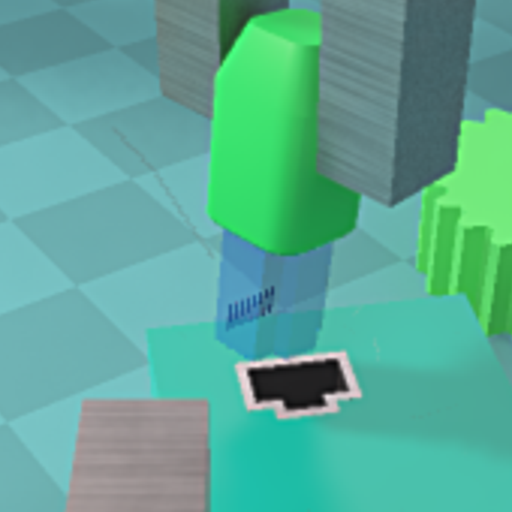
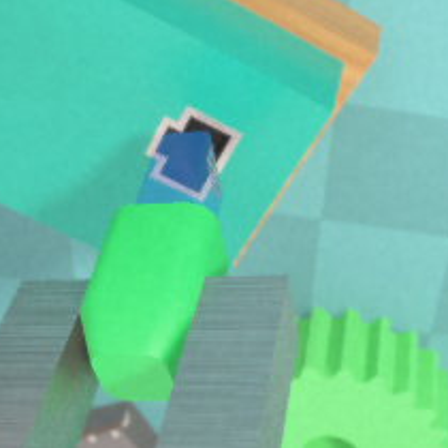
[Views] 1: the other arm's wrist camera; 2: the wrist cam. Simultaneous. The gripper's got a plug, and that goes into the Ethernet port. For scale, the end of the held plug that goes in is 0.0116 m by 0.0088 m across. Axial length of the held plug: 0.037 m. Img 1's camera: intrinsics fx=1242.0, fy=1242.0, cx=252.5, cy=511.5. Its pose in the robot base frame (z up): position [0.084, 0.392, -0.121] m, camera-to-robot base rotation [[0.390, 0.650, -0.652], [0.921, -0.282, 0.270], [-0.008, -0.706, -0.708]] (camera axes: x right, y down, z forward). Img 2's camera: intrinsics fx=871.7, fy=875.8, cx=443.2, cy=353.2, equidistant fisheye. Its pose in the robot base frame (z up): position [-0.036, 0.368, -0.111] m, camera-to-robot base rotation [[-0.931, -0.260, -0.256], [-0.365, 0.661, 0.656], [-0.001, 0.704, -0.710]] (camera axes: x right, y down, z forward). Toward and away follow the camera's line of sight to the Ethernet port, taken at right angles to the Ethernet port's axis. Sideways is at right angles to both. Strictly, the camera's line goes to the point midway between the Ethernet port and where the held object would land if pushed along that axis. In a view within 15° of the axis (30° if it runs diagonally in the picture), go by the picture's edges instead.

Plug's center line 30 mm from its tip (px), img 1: (295, 90)
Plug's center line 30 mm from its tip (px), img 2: (146, 332)
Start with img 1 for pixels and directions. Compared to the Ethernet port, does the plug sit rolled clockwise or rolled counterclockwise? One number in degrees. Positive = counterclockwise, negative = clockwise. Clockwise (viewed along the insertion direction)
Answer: 34
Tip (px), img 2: (194, 163)
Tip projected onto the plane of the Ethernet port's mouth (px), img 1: (268, 383)
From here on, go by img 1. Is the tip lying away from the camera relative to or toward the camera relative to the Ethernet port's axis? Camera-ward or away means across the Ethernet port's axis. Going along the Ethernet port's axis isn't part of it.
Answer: Toward
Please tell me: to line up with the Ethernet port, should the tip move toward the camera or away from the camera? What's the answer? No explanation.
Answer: Away
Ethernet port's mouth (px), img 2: (194, 155)
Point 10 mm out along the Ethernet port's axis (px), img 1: (299, 314)
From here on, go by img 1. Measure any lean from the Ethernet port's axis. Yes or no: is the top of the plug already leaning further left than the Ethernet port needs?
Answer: no
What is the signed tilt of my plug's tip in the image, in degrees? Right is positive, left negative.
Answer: -5°
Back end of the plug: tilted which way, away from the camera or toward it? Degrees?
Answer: Away from the camera, 6°
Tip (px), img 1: (268, 336)
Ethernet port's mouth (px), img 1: (297, 380)
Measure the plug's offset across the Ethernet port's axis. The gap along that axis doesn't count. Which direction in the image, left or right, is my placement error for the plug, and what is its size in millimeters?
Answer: Left, 3.7 mm
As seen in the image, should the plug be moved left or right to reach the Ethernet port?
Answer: Right
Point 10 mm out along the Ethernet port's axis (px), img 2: (178, 193)
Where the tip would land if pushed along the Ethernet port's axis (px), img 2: (205, 137)
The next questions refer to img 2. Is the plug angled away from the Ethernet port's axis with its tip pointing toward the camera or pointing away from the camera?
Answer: Toward
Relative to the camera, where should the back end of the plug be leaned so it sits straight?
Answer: Toward the camera
